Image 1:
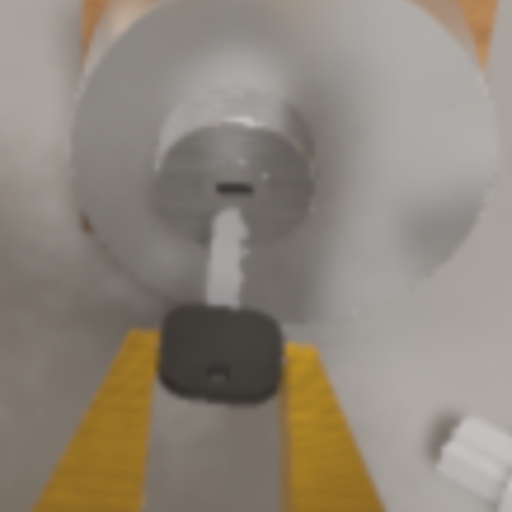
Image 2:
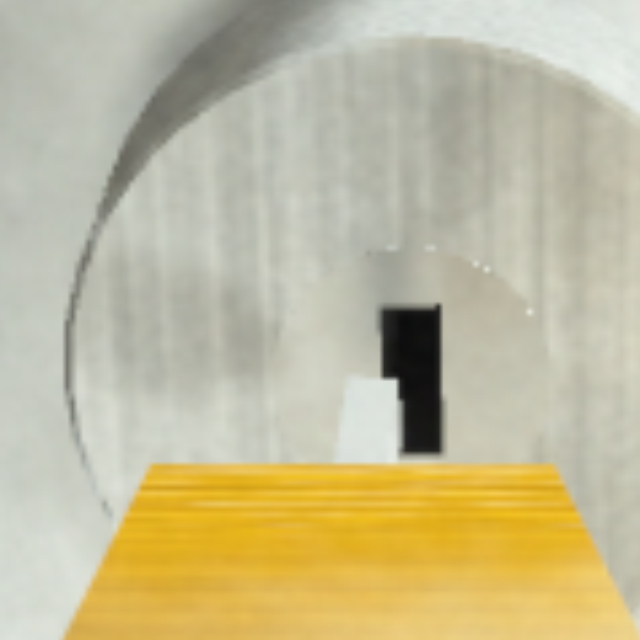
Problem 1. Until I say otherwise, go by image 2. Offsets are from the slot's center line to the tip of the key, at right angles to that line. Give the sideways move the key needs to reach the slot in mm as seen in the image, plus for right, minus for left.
+1.4 mm
